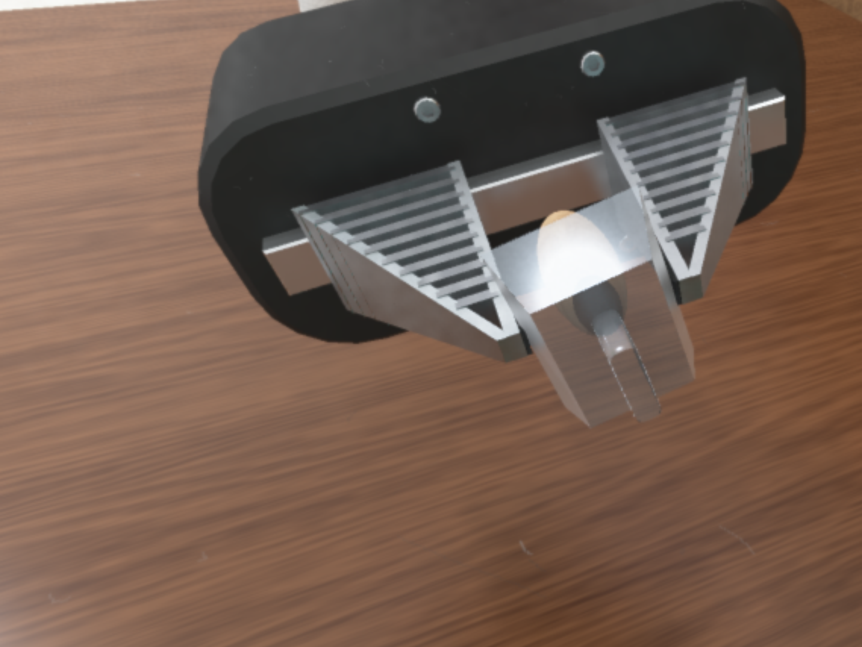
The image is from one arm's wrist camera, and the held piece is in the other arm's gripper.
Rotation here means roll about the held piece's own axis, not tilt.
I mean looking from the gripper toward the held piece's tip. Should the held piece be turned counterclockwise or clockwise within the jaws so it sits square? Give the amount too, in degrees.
Counterclockwise, 8 degrees
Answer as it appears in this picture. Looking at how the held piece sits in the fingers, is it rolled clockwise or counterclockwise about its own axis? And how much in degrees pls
Counterclockwise, 8 degrees
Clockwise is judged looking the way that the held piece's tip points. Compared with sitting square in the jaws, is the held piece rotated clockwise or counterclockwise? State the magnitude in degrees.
Clockwise, 8 degrees
